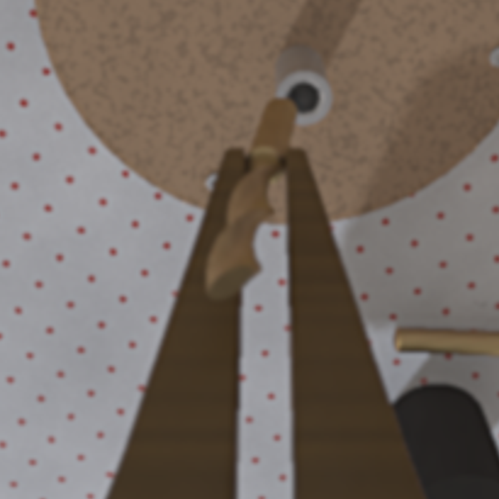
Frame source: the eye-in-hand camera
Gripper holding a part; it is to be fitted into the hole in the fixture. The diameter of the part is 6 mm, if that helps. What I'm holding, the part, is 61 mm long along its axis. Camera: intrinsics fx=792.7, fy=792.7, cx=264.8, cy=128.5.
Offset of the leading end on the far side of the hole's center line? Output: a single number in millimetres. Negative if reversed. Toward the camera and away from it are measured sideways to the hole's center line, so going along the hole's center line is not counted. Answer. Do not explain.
-1

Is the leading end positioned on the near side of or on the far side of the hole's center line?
near side

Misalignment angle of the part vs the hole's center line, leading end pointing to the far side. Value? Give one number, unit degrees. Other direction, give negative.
1

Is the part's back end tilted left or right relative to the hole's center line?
left

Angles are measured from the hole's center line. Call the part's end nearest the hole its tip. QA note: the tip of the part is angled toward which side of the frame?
Right

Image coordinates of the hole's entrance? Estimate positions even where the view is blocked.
(304, 98)

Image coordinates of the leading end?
(280, 112)

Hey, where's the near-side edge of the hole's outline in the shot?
(302, 82)

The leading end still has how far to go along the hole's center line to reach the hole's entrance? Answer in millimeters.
9 mm

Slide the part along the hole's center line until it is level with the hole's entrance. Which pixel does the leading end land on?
(279, 96)

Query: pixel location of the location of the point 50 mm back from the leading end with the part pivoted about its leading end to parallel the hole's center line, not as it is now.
(288, 242)
